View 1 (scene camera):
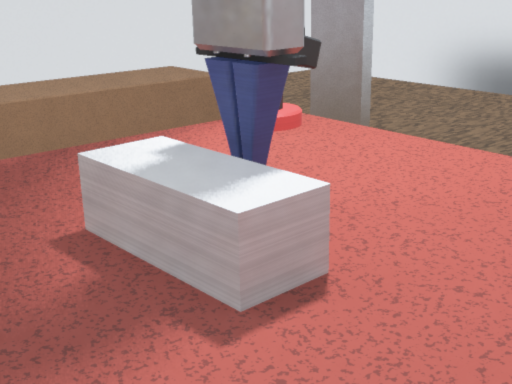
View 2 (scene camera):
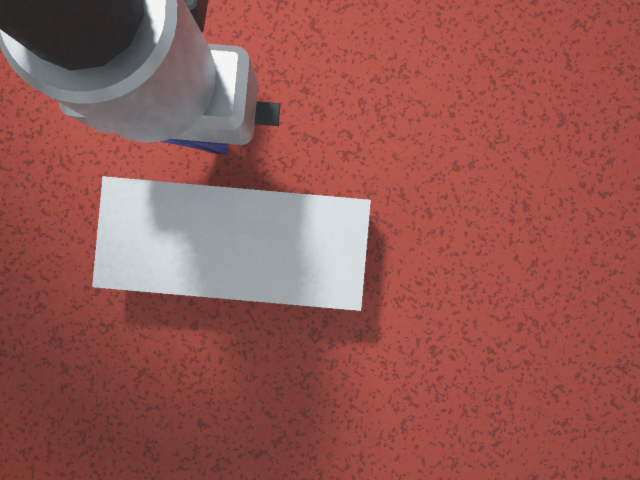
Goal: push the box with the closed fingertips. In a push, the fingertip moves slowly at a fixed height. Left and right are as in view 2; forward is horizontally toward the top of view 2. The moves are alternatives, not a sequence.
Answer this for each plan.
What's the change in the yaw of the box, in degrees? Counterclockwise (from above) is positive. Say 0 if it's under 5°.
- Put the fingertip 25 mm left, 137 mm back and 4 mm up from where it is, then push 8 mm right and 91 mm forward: -35
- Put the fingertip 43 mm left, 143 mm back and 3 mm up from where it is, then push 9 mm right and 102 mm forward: -36
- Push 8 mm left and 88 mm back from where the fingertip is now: 27
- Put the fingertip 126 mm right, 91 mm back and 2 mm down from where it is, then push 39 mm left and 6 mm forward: 0
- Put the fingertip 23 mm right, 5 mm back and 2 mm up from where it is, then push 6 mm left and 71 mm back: 0
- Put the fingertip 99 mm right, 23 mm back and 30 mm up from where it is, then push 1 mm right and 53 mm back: -17
